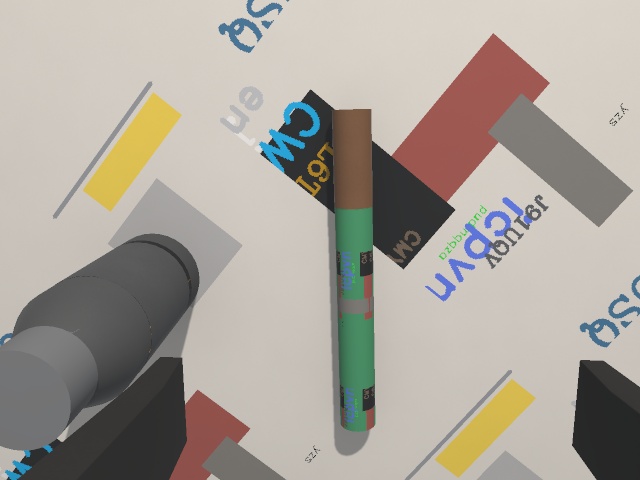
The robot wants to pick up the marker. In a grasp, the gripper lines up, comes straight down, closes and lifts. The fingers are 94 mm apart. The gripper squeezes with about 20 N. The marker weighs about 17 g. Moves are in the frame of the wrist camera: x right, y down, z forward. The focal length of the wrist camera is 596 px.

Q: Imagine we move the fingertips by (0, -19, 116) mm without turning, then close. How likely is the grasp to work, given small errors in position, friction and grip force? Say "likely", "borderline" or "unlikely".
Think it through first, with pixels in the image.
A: Open fingertips: (243, 284) and (460, 285)
Their height above the table: 8 mm
Way in: clear.
The fingers overlap it by 8 mm from their tips.
Width at the pads: 15 mm
Once gripped, the pads press on it head-on.
Weight: about 17 g
Center of mass: (354, 274), 5 mm horizontally from the middle of where it's gripped
The pads can hold that.
Answer: likely

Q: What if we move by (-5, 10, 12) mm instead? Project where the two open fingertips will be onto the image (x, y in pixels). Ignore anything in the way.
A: (175, 425) and (536, 428)

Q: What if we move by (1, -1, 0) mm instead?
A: (187, 394) and (578, 398)

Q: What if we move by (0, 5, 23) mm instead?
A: (203, 395) and (540, 398)
